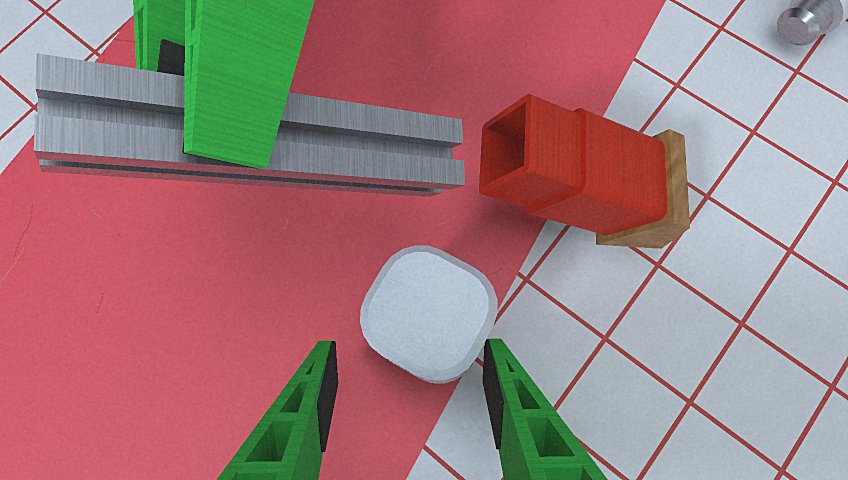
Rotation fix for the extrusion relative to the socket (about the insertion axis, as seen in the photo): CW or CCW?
CCW
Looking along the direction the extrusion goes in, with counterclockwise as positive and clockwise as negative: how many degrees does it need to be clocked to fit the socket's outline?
6°
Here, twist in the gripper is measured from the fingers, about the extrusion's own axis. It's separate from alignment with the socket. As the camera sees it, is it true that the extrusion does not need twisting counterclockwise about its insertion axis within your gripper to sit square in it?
Yes
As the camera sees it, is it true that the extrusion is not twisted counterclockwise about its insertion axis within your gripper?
No
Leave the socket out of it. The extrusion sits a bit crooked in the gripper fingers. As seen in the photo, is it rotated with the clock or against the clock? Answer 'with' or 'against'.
against
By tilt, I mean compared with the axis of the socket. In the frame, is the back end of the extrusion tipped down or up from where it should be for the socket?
down
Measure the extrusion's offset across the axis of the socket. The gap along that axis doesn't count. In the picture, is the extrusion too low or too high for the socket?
It's too low in the picture.
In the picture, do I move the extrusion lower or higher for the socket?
Move it higher in the picture.
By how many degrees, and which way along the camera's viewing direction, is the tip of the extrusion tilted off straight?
7° away from the camera
